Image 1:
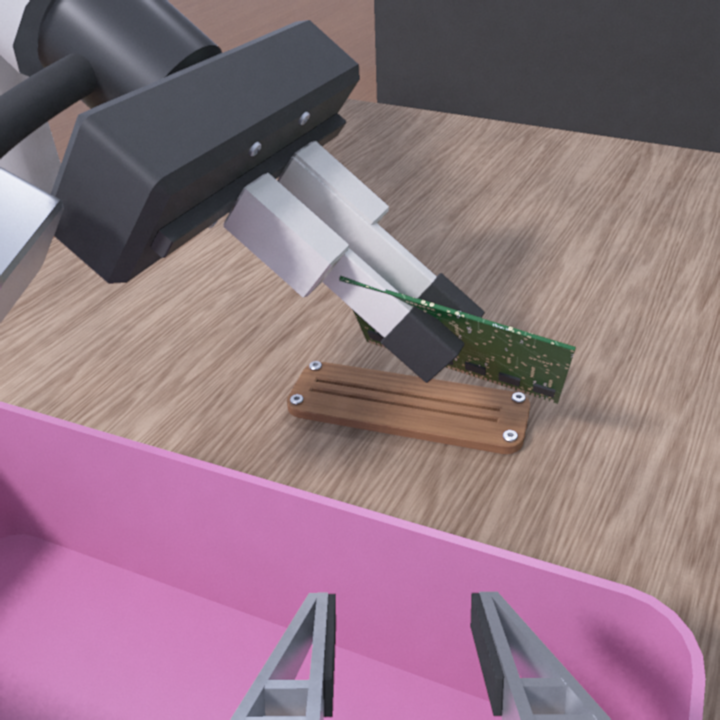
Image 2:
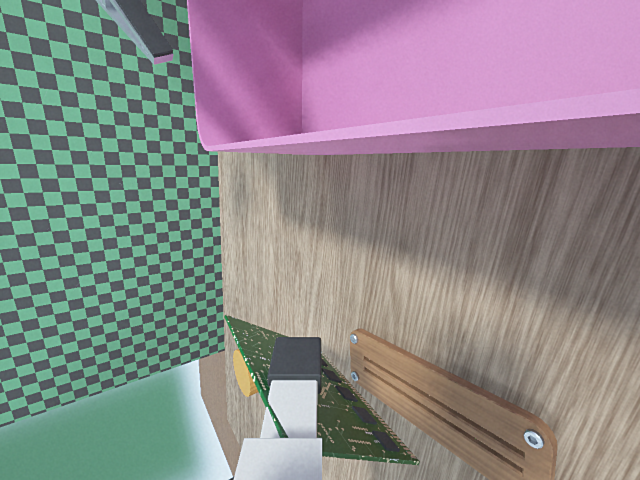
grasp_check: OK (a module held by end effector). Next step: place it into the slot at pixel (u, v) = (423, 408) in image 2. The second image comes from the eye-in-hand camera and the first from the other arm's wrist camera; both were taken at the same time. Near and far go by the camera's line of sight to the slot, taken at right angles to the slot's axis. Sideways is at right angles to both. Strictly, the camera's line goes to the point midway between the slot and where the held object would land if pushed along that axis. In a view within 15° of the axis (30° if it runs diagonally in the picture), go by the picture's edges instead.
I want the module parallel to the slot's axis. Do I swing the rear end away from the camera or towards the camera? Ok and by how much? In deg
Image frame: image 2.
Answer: 25.3° away

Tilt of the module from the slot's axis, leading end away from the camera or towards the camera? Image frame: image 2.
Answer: Away

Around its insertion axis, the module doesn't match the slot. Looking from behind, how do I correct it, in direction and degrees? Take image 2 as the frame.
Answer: Counter-clockwise by 8.3°

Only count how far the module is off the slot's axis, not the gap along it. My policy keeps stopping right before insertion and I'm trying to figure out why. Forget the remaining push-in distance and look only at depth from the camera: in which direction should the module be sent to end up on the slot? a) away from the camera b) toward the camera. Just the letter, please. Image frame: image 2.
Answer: b

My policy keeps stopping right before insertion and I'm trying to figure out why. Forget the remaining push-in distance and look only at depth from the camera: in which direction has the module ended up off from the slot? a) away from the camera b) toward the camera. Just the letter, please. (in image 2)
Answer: a

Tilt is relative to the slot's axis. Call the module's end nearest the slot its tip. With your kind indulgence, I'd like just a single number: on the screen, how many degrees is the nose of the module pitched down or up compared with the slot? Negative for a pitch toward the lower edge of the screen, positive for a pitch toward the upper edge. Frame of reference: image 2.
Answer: -23.6°

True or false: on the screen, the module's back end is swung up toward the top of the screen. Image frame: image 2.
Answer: True
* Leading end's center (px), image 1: [459, 370]
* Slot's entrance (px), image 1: [405, 393]
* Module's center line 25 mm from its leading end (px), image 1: [457, 351]
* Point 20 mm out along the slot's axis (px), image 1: [405, 358]
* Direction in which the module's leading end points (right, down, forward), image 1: [0.16, 0.31, 0.94]
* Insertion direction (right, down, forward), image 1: [0.04, 0.79, 0.61]
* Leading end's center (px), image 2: [357, 392]
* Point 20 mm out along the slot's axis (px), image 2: [396, 427]
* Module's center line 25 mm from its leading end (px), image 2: [322, 383]
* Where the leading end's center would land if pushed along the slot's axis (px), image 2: [385, 376]
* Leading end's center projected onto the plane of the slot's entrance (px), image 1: [457, 408]

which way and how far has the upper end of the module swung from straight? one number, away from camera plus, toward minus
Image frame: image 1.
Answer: -33.8°

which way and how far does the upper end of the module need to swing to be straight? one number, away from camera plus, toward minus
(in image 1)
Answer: +33.8°
